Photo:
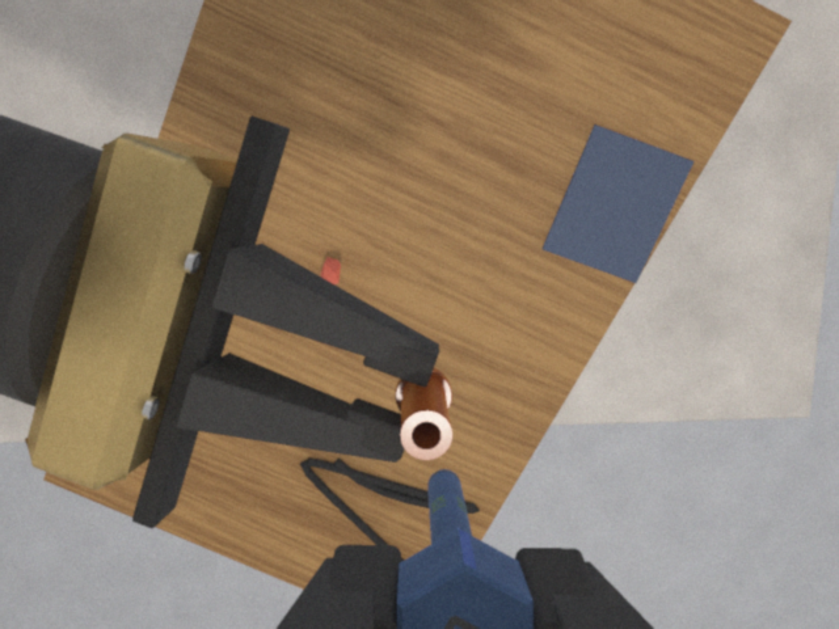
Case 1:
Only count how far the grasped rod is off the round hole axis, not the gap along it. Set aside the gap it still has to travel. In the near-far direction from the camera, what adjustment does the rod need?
Move it farther from the camera.
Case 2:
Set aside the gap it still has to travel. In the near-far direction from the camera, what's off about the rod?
It's too near the camera.
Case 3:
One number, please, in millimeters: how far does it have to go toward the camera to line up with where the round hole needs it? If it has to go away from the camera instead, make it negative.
-1.8 mm
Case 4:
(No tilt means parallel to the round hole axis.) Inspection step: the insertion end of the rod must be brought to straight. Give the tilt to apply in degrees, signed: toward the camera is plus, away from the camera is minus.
9°
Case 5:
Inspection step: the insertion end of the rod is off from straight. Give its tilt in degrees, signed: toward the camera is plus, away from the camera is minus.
-9°
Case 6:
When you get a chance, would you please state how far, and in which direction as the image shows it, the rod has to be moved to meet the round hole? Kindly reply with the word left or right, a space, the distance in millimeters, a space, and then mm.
left 2.5 mm
